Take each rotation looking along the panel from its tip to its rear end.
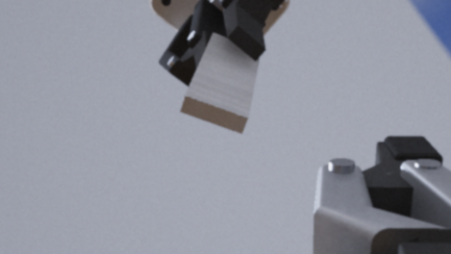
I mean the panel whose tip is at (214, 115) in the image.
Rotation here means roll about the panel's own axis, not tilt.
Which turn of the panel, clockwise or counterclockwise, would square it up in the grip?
clockwise
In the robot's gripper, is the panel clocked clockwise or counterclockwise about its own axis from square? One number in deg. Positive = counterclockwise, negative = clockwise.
21.3
